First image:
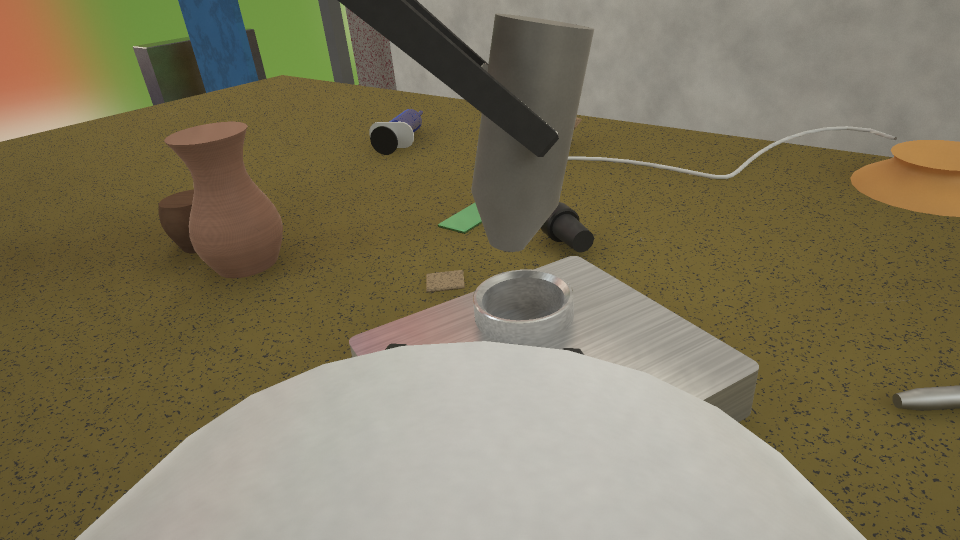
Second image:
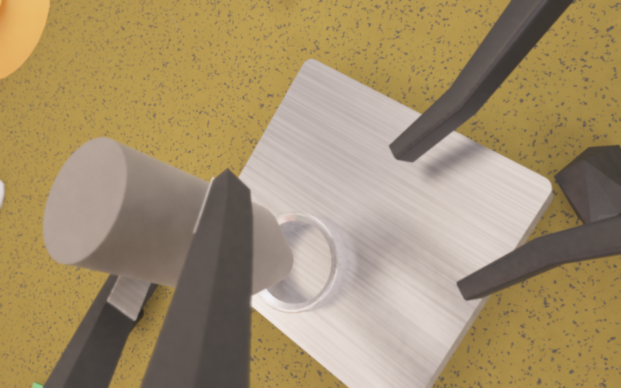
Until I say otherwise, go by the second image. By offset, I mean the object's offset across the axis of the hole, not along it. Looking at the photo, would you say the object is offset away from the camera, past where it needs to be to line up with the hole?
No
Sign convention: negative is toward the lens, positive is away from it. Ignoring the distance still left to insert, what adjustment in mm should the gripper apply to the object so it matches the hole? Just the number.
8.3
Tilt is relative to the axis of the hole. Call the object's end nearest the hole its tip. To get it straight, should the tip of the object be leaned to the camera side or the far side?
Lean it 9° to the far side.
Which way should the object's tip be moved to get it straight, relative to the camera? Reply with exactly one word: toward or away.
away
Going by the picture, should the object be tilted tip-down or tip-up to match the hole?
tip-up
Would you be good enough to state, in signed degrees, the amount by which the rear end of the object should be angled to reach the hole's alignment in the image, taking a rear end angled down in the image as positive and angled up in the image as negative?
+9°
